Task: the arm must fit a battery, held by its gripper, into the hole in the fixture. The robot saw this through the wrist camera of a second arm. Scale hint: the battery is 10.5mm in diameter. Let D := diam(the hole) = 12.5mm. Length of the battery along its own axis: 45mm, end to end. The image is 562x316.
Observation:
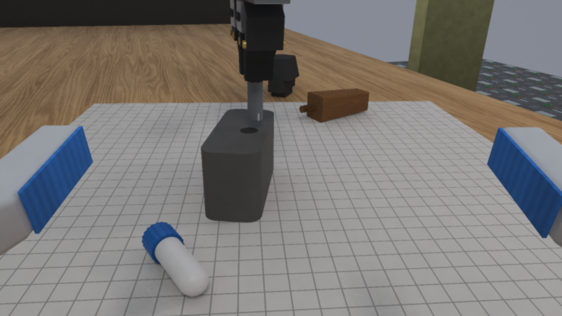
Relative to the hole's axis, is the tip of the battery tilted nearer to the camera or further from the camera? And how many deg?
further, 2.0°
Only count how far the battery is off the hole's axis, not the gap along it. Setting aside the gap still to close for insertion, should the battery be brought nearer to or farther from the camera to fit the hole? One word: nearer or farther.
nearer
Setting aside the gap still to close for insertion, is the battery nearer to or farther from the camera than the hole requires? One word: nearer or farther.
farther
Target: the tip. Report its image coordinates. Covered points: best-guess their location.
(255, 118)
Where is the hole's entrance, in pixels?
(249, 130)
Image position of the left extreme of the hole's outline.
(239, 130)
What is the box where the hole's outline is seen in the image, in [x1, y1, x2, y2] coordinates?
[239, 127, 258, 133]
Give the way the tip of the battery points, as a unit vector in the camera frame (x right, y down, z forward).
[-0.02, 0.90, 0.43]
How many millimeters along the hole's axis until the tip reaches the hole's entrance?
7 mm
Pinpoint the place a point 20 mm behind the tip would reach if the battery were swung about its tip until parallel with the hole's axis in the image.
(254, 90)
